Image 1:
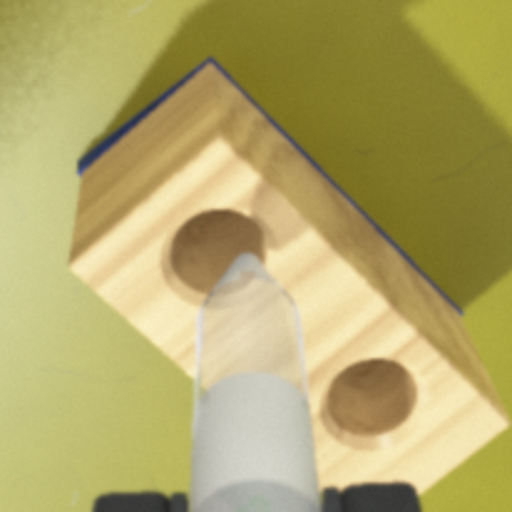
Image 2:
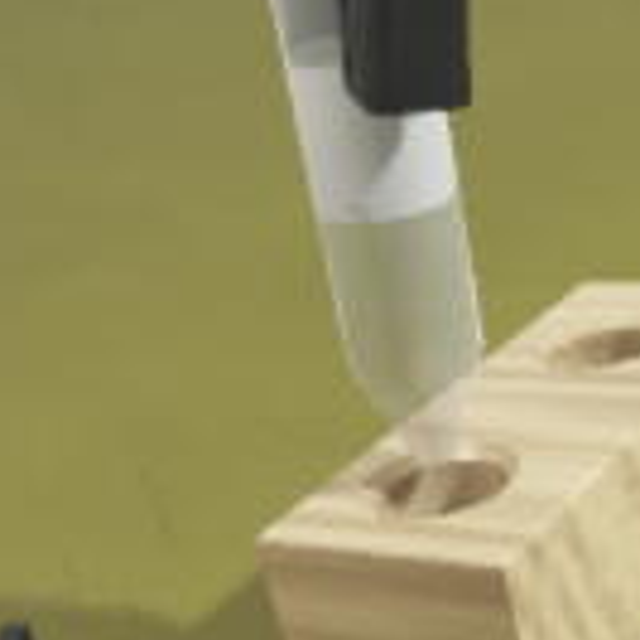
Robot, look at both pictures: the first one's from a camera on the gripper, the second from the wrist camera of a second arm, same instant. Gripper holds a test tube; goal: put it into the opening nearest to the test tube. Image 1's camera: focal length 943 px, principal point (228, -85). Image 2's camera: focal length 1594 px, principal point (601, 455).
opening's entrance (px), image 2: (437, 479)
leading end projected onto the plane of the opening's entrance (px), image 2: (436, 463)
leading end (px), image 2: (436, 461)
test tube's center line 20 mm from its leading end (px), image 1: (250, 349)
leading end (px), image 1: (247, 263)
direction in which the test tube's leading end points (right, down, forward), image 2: [0.12, 0.88, 0.47]
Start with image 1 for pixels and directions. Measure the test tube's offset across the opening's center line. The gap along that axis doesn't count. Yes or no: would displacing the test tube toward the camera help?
Yes
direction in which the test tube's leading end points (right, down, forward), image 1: [0.00, -0.28, 0.96]
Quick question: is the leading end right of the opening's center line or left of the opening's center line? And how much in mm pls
4.5 mm right
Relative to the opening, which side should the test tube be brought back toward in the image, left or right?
Left
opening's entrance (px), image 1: (219, 258)
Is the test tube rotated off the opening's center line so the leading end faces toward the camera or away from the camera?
toward
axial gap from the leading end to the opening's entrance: 0.3 mm
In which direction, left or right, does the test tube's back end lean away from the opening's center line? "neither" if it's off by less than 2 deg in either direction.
left
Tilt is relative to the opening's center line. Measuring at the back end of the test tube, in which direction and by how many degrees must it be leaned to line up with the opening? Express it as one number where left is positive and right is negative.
-4°
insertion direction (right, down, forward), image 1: [-0.07, -0.24, 0.97]
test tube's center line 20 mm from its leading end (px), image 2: (407, 308)
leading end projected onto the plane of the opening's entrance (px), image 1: (246, 262)
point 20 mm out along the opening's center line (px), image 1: (228, 338)
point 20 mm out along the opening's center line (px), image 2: (398, 322)
